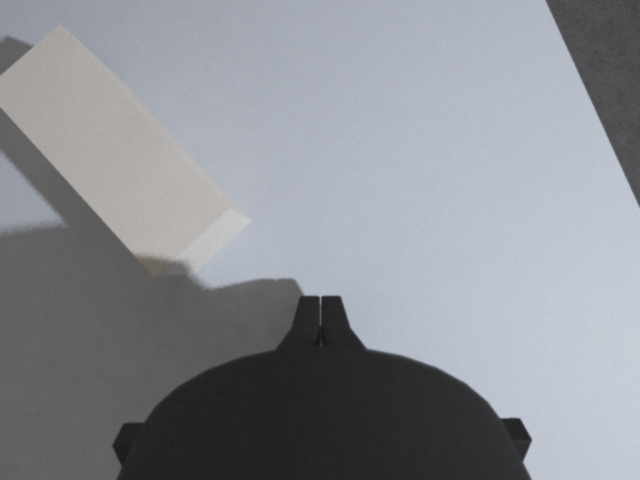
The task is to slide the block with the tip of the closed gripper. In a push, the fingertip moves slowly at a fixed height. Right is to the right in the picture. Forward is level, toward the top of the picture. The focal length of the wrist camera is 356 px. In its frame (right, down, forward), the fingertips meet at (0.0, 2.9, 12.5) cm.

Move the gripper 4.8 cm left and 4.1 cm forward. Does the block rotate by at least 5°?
No
